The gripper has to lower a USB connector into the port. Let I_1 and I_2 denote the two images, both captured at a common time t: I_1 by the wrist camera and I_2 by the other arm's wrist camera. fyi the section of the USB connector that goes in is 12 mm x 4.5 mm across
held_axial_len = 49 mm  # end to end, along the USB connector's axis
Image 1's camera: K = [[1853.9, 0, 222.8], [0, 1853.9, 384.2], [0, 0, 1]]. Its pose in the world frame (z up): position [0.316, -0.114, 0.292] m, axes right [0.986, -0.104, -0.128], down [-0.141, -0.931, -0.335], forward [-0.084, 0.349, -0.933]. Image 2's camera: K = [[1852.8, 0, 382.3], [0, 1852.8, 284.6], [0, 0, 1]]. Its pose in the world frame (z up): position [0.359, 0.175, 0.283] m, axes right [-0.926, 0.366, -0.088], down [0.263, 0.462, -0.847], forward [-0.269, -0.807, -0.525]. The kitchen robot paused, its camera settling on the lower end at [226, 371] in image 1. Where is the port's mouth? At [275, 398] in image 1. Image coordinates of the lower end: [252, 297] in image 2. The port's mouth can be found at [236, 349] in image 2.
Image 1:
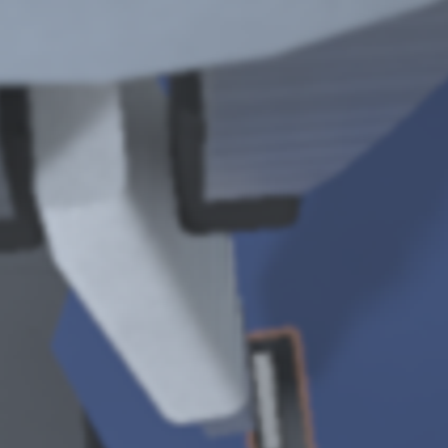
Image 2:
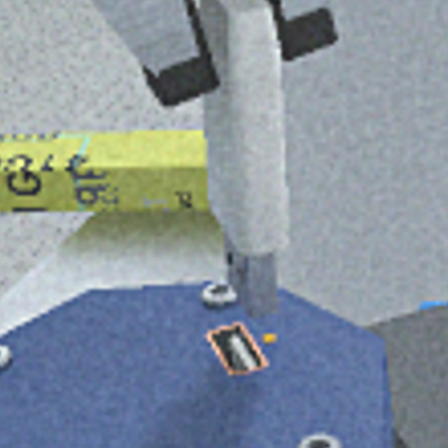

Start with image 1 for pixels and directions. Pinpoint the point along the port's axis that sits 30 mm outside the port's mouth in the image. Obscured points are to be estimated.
[236, 271]
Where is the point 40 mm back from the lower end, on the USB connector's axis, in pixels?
[109, 169]
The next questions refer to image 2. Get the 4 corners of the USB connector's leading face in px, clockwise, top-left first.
[225, 280], [253, 275], [279, 313], [250, 320]
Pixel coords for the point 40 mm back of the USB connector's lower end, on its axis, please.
[238, 51]
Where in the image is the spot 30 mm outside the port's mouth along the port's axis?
[209, 175]
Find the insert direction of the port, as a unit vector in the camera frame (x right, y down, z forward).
[0.09, 0.85, 0.52]
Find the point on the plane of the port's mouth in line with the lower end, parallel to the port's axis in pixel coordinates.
[258, 343]
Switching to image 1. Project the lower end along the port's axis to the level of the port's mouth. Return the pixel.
[237, 401]
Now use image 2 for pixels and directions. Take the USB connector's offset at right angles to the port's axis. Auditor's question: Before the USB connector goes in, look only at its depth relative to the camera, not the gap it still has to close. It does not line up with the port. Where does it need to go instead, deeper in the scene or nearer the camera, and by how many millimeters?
Nearer the camera, 0.7 mm
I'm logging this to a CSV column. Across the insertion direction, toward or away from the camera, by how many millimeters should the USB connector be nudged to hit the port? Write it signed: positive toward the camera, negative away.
0.7
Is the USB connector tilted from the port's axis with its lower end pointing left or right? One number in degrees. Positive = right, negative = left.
-5
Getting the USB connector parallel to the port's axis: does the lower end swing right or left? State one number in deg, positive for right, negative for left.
5
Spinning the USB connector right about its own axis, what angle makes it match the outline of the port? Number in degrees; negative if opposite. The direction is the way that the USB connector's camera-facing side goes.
0
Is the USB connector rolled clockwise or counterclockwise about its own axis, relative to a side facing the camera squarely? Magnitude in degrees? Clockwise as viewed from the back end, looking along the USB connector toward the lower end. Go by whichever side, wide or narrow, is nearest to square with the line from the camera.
Counterclockwise, 16°
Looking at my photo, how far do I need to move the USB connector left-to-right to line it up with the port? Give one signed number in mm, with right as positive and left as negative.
-3.5 mm
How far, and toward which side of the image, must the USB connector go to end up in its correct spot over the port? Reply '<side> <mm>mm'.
left 3.5mm
